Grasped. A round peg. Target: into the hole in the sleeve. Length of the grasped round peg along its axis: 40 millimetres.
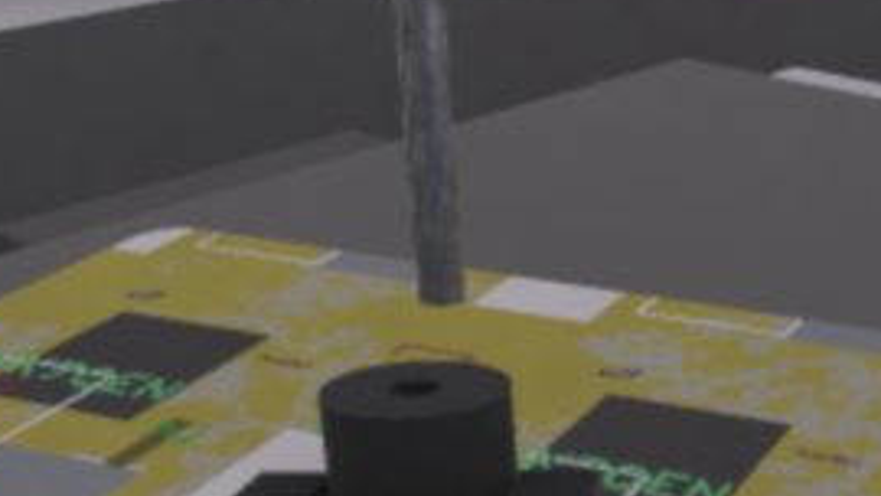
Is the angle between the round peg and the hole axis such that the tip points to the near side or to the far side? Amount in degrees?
2° to the far side
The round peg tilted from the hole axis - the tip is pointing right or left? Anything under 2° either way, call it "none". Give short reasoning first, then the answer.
Tip at [442, 299]
20 mm back along its center line: [425, 93]
If it were straight, that would be at [424, 92]
The difference has a component of 1.0 px right
At about 10.85 px/mm, that's 1.0 / 10.85 = 0.1 mm
Its back end leans asin(0.1 / 20) = 0° that way
Answer: none
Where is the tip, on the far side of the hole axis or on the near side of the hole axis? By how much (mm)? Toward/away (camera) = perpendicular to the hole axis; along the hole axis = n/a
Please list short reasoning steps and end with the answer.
Tip at [442, 299], hole at [415, 387]
Gap along the axis ≈ 7.8 mm
Pushed straight in, it lands at [448, 375]
Its miss has a component of 10.2 px to the far side
Scale that way ≈ 2.98 px/mm
Offset = 10.2 / 2.98 = 3.4 mm
Answer: 3.4 mm to the far side
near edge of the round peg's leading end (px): [443, 306]
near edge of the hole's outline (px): [416, 395]
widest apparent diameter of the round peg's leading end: 47 px
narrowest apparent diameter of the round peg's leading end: 13 px
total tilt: 2°
